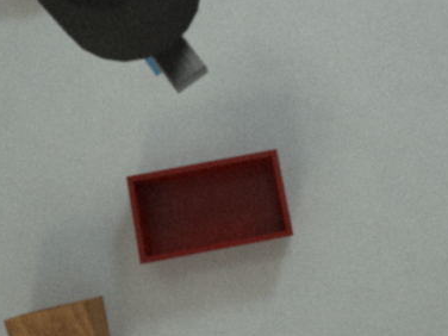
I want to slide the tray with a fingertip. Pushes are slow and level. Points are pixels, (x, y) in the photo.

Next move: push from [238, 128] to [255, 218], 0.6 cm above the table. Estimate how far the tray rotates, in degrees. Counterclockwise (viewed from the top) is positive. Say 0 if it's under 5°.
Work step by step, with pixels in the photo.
In the photo, it goes mostly down.
The center of mass is at [211, 207].
The push's line passes right of the center of mass.
Pushing down, right of the center of mass, turns it clockwise.
Answer: -42
